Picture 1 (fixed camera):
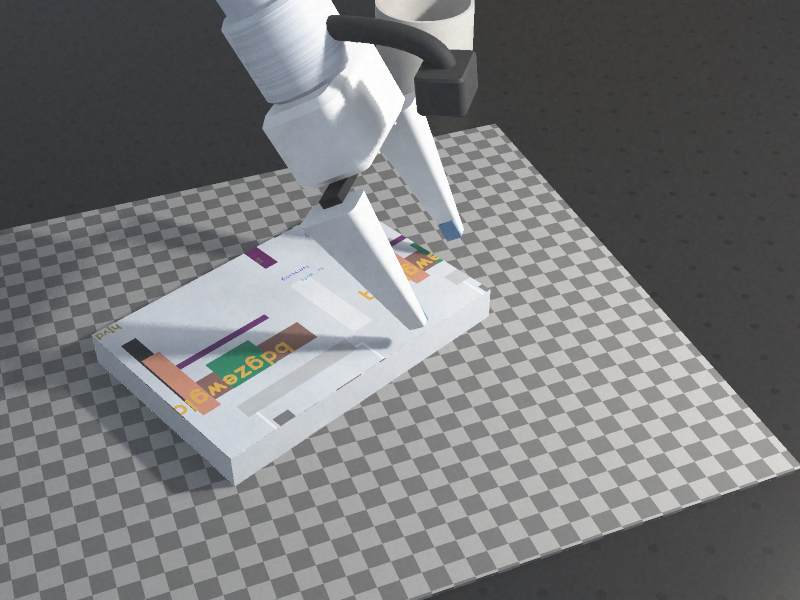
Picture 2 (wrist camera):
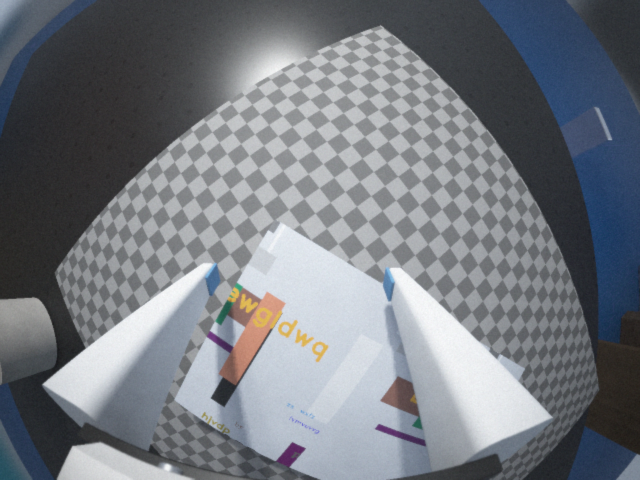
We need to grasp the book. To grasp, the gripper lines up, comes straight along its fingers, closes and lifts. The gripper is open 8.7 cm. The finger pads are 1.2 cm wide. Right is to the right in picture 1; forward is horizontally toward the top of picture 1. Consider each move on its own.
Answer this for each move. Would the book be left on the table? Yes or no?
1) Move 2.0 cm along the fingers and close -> Yes
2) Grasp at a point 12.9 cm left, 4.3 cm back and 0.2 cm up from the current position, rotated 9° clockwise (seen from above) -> Yes
